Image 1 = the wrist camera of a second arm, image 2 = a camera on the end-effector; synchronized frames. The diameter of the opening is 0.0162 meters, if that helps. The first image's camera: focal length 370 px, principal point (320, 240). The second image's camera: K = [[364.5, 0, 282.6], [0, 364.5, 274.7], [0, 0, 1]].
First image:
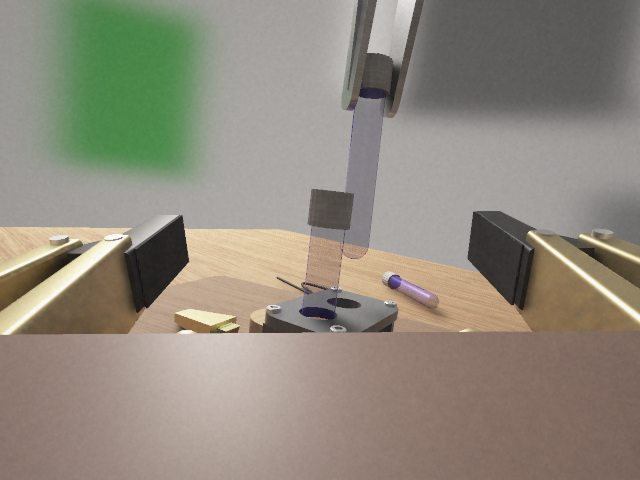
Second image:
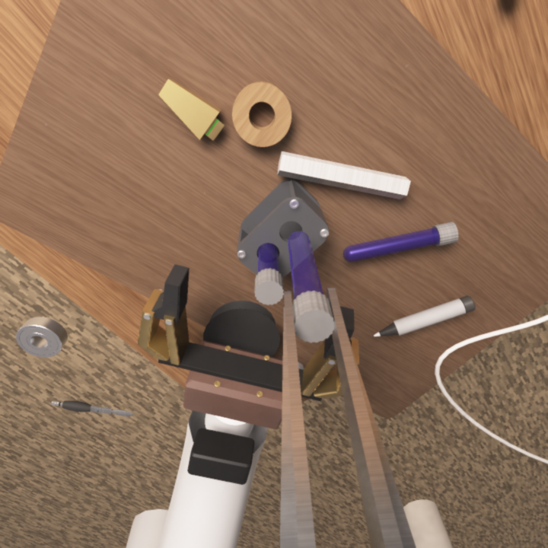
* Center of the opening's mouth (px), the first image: (344, 303)
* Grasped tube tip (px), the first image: (352, 258)
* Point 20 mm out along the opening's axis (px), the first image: (349, 261)
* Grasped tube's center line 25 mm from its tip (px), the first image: (358, 206)
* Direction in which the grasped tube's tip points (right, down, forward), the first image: [-0.10, 0.99, 0.09]
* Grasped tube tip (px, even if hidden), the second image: (298, 237)
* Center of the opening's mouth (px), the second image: (291, 232)
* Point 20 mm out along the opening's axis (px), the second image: (293, 245)
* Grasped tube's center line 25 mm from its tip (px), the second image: (301, 255)
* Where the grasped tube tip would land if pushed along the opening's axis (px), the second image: (295, 225)
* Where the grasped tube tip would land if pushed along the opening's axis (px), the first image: (347, 300)

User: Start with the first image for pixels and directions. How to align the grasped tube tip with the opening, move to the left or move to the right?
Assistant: Left

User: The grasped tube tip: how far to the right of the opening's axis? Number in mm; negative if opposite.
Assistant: +1.4

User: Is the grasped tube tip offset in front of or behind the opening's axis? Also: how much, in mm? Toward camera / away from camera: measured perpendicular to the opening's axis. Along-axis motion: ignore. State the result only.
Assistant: 5.9 mm behind

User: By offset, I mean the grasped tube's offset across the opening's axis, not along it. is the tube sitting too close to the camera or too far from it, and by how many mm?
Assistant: too far from the camera, 5.9 mm

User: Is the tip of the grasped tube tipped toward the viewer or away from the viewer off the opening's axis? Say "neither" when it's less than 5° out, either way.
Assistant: neither

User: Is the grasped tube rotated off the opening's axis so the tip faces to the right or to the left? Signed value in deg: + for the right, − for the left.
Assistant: +1

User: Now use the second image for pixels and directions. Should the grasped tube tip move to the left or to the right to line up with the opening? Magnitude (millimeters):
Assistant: 4.1 mm left

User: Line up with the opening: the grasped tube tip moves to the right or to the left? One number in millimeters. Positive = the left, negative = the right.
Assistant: +4.1
